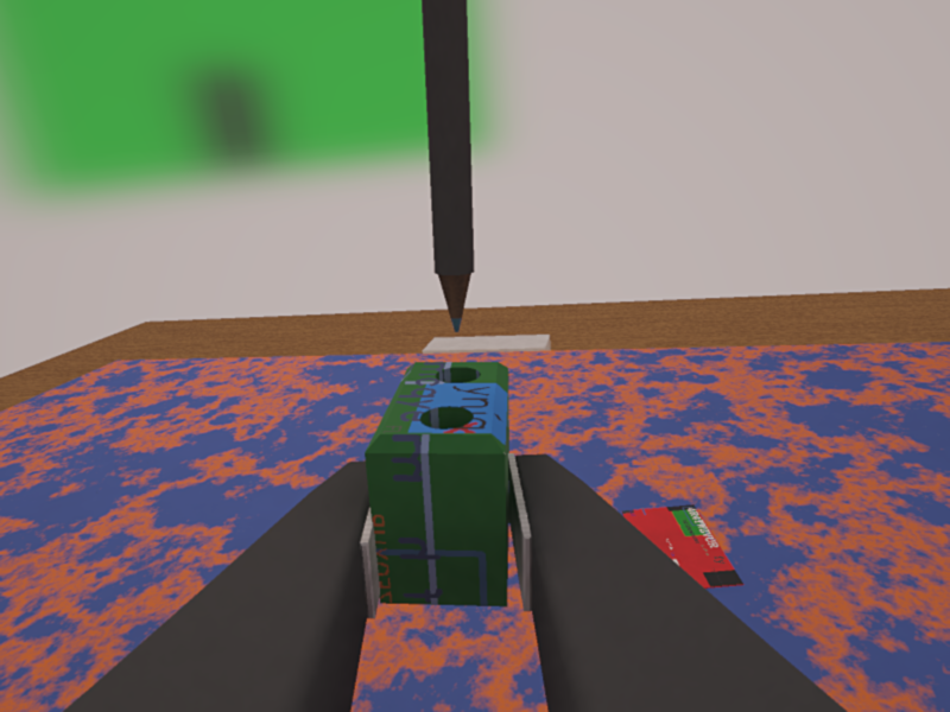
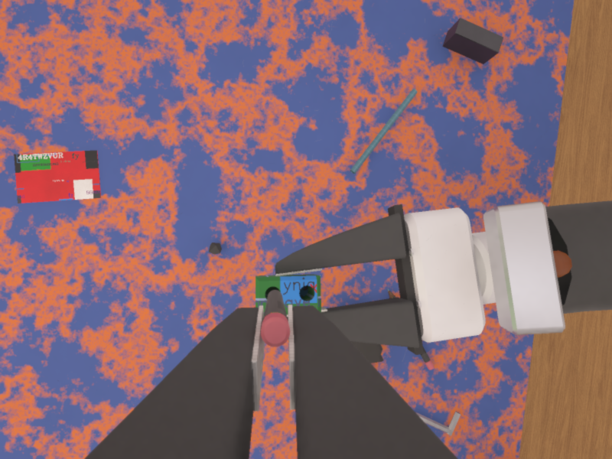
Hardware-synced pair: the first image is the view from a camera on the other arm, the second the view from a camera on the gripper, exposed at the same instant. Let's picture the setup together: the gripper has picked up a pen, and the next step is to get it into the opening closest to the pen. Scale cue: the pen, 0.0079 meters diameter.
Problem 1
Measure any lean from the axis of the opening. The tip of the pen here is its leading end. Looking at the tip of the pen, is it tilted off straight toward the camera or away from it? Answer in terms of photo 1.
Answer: Toward
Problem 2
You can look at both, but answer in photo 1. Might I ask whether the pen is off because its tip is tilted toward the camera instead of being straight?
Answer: Yes
